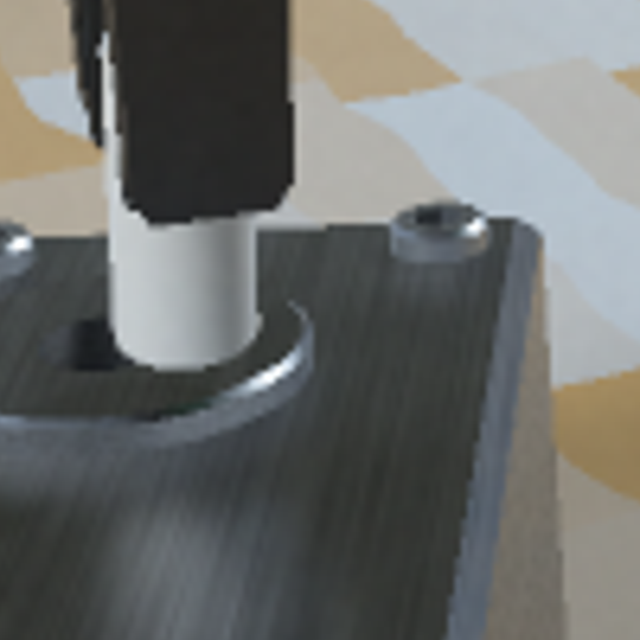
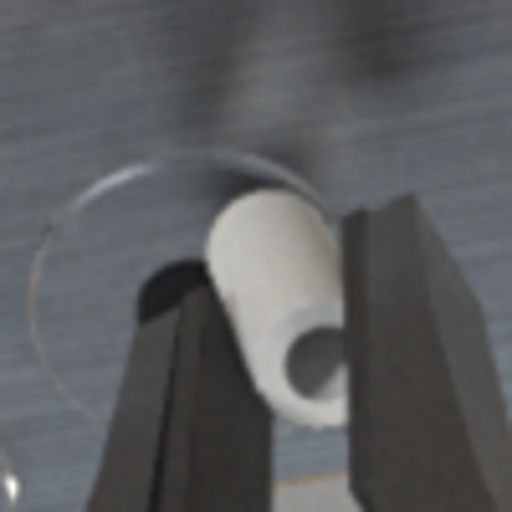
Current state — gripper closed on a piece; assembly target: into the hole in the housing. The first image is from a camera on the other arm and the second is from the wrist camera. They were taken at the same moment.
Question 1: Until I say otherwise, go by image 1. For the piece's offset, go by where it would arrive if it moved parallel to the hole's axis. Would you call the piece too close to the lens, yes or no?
Yes
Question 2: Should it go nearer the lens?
No
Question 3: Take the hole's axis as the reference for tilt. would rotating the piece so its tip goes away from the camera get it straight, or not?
no
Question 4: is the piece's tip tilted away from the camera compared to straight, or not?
yes
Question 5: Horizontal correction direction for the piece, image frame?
left
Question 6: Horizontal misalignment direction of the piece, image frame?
right
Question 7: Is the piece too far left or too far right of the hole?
right
